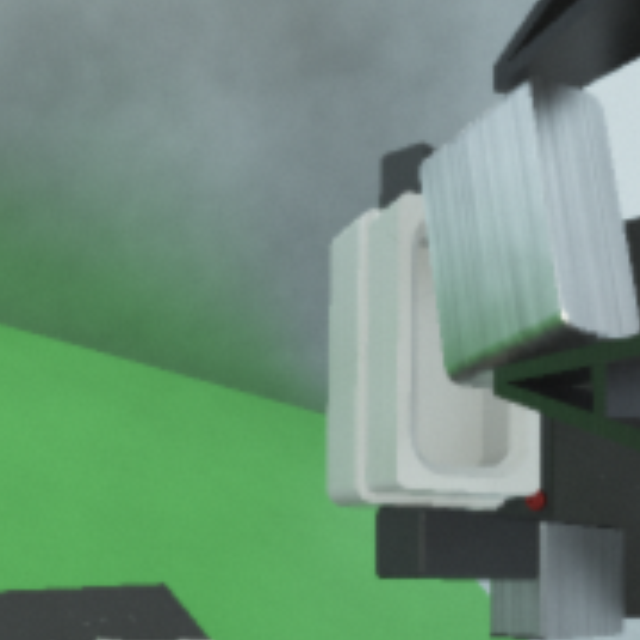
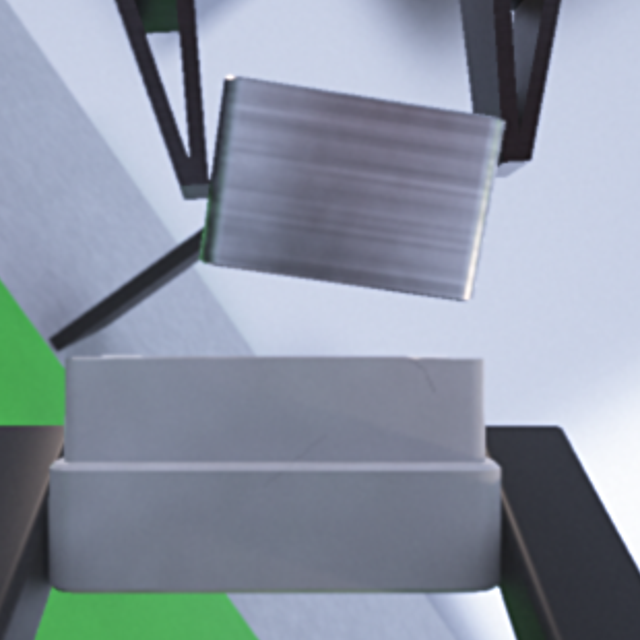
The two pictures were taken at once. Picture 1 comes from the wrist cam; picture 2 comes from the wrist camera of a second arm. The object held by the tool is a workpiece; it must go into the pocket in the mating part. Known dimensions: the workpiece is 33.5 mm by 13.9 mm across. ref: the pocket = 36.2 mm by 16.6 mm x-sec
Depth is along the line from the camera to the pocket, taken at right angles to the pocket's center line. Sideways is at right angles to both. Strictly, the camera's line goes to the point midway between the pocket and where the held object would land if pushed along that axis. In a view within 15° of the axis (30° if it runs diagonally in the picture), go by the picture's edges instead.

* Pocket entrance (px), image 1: (470, 345)
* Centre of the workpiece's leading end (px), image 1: (468, 275)
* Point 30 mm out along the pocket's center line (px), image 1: (596, 294)
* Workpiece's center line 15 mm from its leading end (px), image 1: (545, 229)
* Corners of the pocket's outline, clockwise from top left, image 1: (423, 222), (517, 238), (517, 467), (421, 461)
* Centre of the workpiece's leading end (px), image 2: (332, 278)
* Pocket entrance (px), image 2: (274, 357)
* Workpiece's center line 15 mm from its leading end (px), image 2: (352, 157)
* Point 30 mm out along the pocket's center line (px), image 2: (274, 105)
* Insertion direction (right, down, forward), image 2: [0.00, 1.00, -0.03]
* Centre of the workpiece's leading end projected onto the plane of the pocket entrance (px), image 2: (333, 356)
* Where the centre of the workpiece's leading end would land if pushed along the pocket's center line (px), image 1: (435, 293)
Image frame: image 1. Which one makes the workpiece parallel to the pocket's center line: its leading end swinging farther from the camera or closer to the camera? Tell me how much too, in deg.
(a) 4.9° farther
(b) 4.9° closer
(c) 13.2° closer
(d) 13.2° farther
d
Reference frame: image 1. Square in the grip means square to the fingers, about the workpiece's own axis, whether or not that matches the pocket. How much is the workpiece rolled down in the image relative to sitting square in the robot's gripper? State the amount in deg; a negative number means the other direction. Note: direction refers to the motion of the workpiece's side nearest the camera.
-1.7
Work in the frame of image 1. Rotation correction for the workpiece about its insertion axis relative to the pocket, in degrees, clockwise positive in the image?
+3.2
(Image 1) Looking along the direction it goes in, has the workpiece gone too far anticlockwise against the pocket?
Yes
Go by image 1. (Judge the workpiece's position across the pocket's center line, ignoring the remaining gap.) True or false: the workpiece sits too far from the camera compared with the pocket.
False
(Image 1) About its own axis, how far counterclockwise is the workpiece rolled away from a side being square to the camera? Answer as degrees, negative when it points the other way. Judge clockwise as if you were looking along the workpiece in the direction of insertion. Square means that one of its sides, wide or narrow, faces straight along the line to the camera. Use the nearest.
-30.5
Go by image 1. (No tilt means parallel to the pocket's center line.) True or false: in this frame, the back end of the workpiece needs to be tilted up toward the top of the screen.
False
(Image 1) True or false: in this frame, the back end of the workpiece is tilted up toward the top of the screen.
True
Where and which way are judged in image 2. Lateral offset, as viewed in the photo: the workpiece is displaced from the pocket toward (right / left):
Right
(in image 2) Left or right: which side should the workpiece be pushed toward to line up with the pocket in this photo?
left
